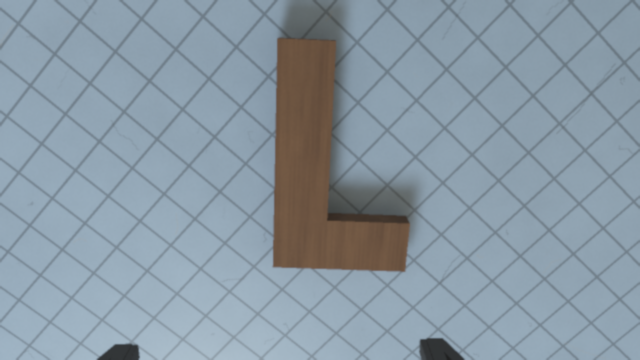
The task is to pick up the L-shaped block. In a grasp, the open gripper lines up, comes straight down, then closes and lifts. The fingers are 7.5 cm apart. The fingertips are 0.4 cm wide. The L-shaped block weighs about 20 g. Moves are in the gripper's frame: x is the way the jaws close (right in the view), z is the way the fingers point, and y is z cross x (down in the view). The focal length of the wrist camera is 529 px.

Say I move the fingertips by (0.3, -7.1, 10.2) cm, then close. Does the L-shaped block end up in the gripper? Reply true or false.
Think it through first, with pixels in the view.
Open fingertips: (205, 54) and (386, 51)
Their height above the table: 0.5 cm
Way in: clear.
The fingers overlap it by 0.5 cm from their tips.
Width at the pads: 2.3 cm
Once gripped, the pads press on it head-on.
Weight: about 20 g
Center of mass: (320, 181), 5.6 cm horizontally from the middle of where it's gripped
The pads can hold that.
Answer: true
